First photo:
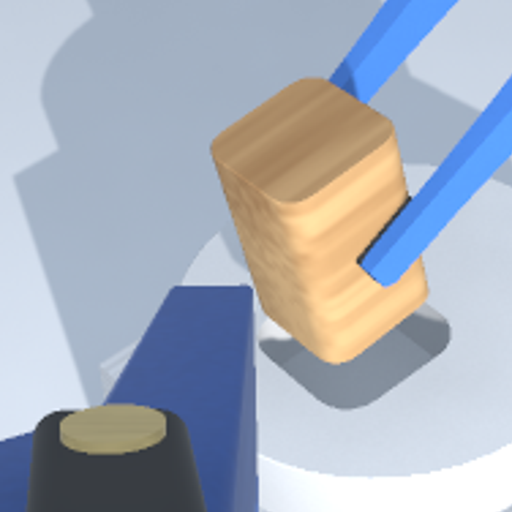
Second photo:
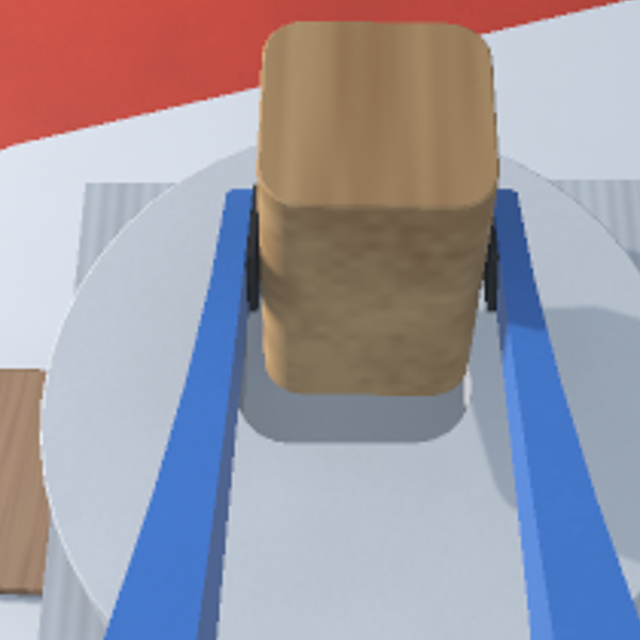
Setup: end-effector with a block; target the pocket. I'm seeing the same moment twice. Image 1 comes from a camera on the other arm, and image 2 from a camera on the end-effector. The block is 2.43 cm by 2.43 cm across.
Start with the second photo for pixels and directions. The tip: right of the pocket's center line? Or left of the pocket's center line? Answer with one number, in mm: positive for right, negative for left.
2

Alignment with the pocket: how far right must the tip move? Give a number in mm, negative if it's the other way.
-2

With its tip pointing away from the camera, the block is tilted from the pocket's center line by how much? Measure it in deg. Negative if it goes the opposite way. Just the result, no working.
-5

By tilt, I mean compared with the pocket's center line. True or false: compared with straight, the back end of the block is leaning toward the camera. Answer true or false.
false

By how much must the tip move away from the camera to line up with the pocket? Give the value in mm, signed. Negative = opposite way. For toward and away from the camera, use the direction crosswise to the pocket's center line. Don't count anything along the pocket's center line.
0

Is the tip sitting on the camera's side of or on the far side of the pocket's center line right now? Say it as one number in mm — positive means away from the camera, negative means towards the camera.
0
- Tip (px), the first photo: [344, 297]
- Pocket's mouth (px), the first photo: [353, 334]
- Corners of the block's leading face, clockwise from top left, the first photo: [250, 303], [351, 228], [440, 292], [336, 373]
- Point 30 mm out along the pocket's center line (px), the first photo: [337, 213]
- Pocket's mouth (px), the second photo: [353, 333]
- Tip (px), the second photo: [366, 307]
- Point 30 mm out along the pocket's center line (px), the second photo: [351, 218]
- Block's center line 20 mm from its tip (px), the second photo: [371, 214]
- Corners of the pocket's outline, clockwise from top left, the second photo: [242, 233], [463, 232], [473, 442], [233, 444]
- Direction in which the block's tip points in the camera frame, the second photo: [-0.03, 0.61, 0.79]
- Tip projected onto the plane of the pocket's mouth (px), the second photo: [366, 335]
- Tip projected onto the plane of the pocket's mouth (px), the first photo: [348, 329]

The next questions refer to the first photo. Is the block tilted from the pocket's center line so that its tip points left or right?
Right

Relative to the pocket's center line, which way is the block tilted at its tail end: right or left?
Left
